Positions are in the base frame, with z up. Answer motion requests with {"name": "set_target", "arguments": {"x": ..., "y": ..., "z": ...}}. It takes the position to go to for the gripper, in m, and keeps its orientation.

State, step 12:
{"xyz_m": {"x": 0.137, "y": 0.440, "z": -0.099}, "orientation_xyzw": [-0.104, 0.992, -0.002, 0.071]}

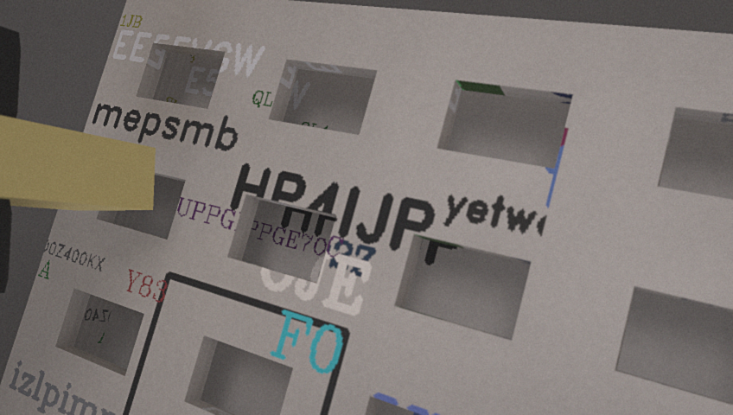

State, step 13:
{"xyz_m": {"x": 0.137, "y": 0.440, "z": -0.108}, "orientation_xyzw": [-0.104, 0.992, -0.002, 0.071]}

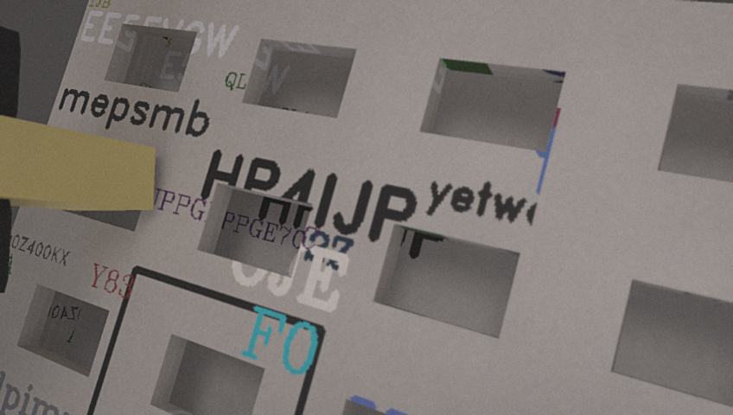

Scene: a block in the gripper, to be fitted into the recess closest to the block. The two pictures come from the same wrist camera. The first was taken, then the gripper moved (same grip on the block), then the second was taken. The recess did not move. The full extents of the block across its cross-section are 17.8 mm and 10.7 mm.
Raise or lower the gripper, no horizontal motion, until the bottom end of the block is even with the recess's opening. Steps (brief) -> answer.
Now at {"x": 0.137, "y": 0.440, "z": -0.108}
Move by {"x": 0.000, "y": 0.000, "z": -0.002}
x: 0.137 + 0.000 = 0.137
y: 0.440 + 0.000 = 0.440
z: -0.108 - 0.002 = -0.110
=> {"name": "set_target", "arguments": {"x": 0.137, "y": 0.440, "z": -0.110}}

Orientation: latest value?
[-0.104, 0.992, -0.002, 0.071]

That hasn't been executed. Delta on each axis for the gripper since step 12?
{"x": 0.000, "y": 0.000, "z": -0.009}

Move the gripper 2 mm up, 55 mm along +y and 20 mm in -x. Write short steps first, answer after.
Now at {"x": 0.137, "y": 0.440, "z": -0.108}
Move by {"x": -0.020, "y": 0.055, "z": 0.002}
x: 0.137 - 0.020 = 0.117
y: 0.440 + 0.055 = 0.495
z: -0.108 + 0.002 = -0.106
=> {"name": "set_target", "arguments": {"x": 0.117, "y": 0.495, "z": -0.106}}
